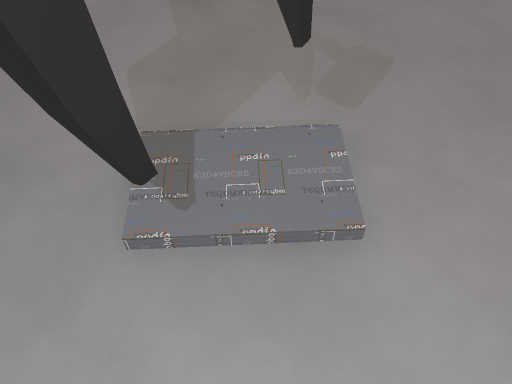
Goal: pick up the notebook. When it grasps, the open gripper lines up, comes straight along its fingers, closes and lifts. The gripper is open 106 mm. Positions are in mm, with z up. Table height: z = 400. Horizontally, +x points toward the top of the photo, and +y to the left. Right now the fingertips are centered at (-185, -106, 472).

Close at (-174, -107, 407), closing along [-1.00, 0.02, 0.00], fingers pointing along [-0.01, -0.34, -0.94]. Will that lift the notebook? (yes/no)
yes
